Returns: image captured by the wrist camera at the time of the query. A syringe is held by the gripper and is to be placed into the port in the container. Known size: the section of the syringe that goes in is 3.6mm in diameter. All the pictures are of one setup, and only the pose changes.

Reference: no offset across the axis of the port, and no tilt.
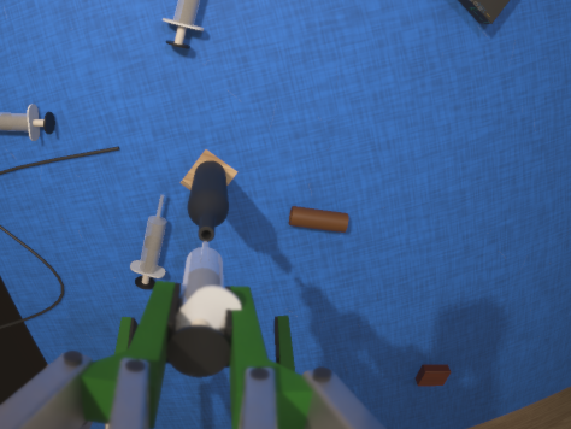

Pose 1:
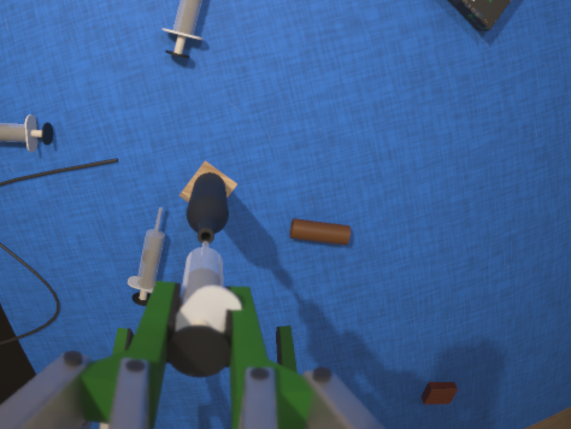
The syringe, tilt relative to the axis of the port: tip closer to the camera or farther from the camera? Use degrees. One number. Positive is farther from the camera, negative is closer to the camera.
-4

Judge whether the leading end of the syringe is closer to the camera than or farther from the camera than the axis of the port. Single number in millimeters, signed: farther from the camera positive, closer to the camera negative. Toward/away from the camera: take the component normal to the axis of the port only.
2
